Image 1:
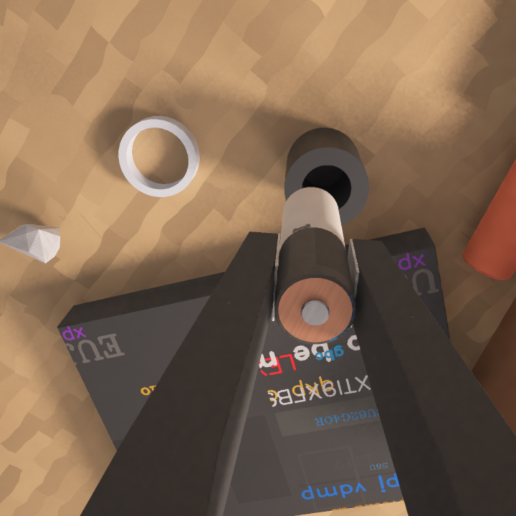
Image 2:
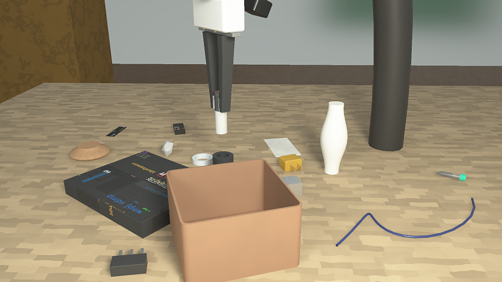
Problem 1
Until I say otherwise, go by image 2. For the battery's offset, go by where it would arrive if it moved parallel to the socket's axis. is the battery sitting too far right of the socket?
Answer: no
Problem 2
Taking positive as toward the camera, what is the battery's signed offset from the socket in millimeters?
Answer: -7.1 mm
